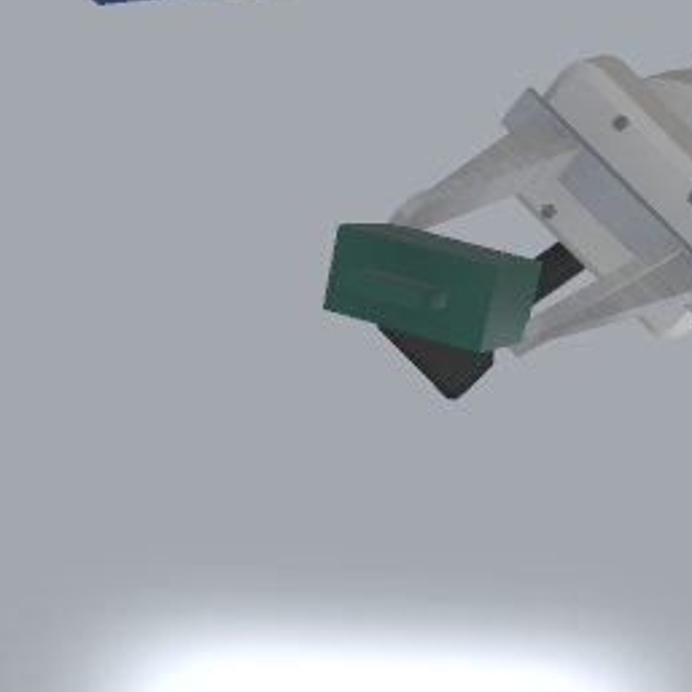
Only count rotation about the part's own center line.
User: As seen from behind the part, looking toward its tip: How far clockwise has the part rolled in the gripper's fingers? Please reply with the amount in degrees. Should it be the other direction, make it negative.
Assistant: 30

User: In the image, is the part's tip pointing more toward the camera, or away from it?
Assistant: toward
